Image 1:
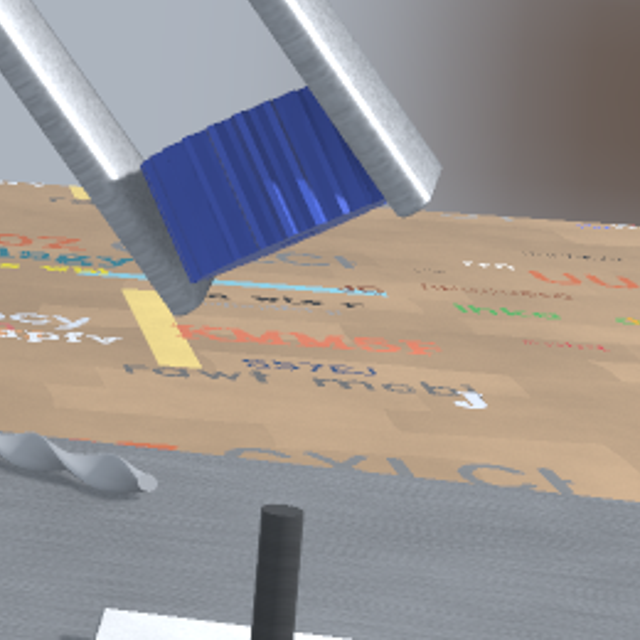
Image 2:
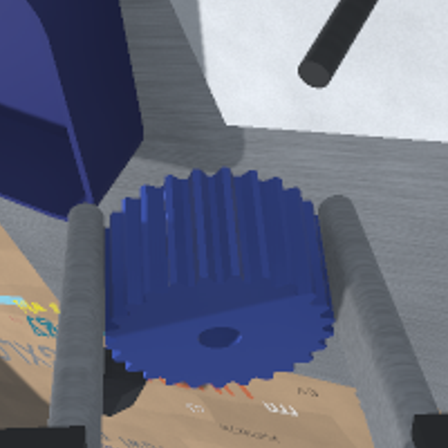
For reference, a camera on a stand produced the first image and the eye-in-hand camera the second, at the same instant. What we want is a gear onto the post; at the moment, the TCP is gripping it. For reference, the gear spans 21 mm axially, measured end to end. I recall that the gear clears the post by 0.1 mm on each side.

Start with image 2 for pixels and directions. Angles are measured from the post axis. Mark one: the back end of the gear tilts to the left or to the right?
right

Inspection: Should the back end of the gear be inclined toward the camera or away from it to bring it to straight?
The back end should be inclined 11° away from the camera.

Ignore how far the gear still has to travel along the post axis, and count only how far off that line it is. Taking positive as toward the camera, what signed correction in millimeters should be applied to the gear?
-2.3 mm
